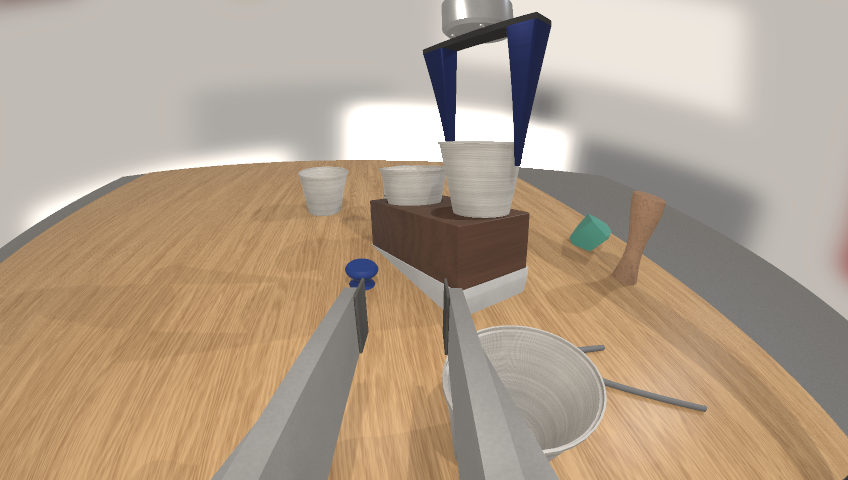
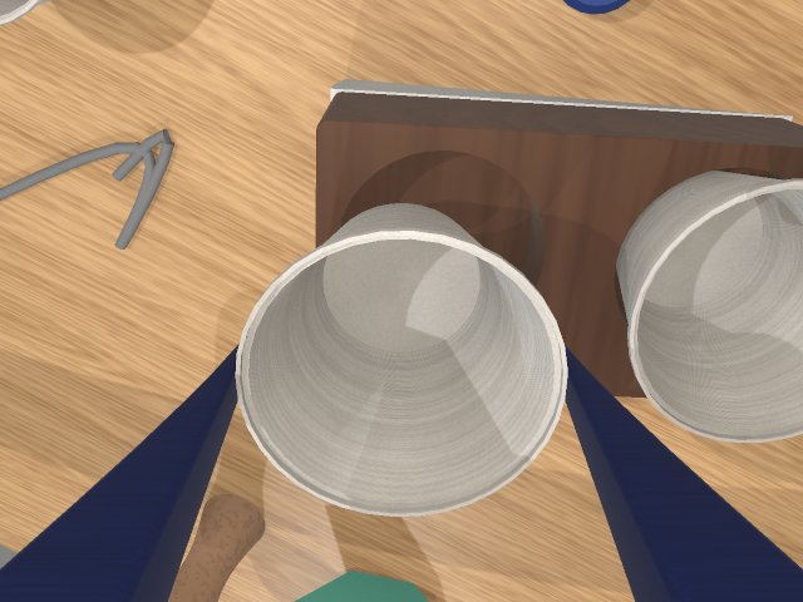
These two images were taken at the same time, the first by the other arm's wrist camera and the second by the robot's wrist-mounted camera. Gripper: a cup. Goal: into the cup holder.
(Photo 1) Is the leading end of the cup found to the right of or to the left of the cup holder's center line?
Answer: right

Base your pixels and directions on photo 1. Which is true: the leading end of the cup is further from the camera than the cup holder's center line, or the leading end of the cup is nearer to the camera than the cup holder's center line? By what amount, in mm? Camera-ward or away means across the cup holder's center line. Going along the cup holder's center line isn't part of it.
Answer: nearer, 2.0 mm
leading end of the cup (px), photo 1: (481, 211)
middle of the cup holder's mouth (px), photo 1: (465, 212)
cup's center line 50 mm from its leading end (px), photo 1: (481, 153)
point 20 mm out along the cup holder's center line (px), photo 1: (465, 189)
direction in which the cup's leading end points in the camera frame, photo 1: [0.02, 0.96, 0.28]
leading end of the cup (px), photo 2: (401, 281)
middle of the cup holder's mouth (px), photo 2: (440, 254)
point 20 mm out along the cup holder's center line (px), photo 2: (443, 280)
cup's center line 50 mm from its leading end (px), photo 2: (401, 365)
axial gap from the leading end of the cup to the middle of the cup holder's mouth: 1.1 mm
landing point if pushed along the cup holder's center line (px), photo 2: (401, 280)
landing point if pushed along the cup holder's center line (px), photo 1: (481, 212)
